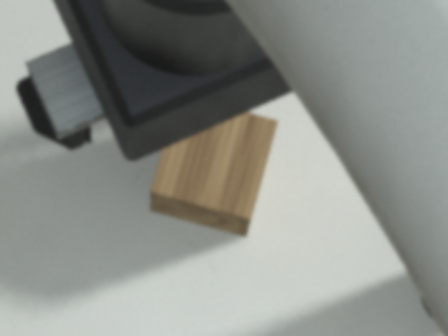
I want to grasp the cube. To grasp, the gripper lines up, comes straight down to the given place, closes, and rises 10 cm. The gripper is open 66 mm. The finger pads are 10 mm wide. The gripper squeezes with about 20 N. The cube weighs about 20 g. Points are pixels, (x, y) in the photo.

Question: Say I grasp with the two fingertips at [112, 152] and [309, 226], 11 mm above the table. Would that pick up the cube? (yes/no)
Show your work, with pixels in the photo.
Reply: Way in: clear.
The fingers overlap it by 21 mm from their tips.
Width at the pads: 32 mm
Once gripped, the pads press on it about 5° from head-on.
Weight: about 20 g
Center of mass: [212, 166], 6 mm horizontally from the middle of where it's gripped
The pads can hold that.
Answer: yes
